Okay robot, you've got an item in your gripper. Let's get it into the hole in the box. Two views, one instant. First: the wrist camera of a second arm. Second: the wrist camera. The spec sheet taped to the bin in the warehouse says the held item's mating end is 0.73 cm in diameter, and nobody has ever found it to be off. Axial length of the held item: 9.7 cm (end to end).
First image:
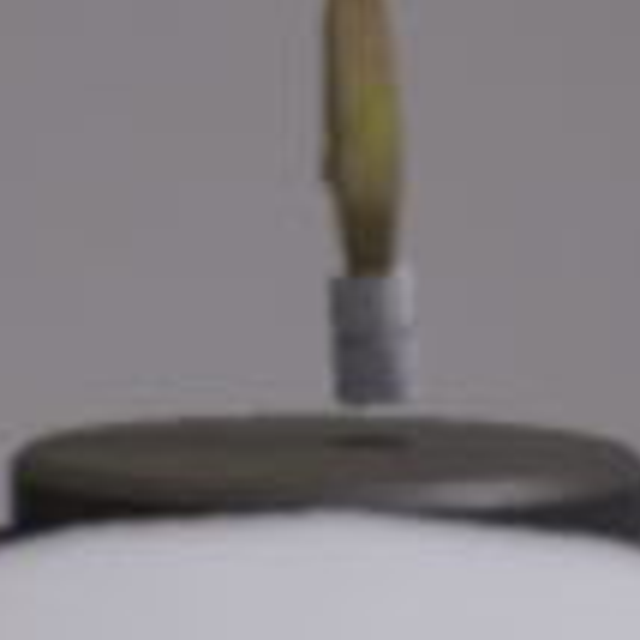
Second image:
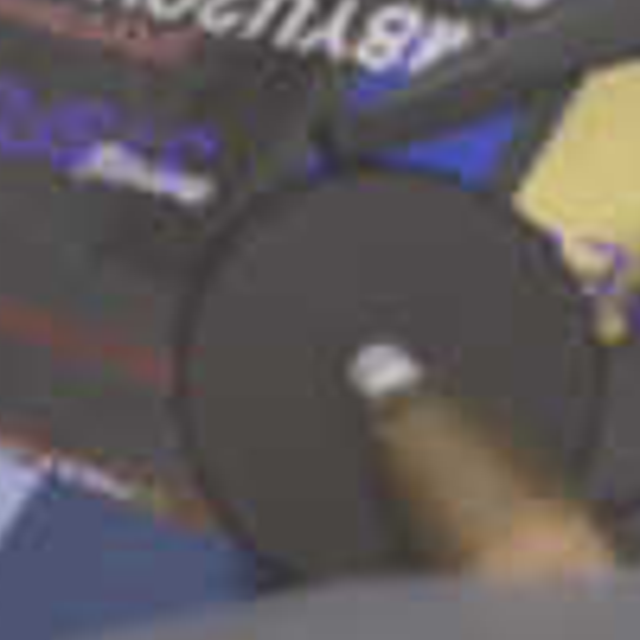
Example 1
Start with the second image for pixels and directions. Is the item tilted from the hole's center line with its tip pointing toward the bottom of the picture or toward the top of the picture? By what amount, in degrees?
up, 4.1 deg
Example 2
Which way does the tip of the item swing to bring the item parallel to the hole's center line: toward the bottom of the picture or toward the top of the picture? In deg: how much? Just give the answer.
down, 4.1 deg
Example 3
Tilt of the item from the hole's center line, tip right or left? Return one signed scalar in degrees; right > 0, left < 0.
-4.6
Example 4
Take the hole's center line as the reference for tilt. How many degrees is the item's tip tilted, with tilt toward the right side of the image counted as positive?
-4.6°
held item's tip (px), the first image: (376, 399)
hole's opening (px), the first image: (368, 442)
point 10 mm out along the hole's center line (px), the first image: (371, 328)
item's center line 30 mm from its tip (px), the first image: (354, 42)
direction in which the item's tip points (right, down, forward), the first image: [0.09, 0.96, 0.28]
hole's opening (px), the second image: (378, 371)
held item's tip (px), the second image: (380, 372)
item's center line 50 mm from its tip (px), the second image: (482, 504)
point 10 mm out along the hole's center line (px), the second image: (388, 387)
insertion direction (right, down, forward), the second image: [-0.18, -0.36, 0.91]
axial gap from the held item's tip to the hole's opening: 0.4 cm
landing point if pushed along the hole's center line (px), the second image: (376, 366)
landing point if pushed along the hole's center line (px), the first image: (375, 442)
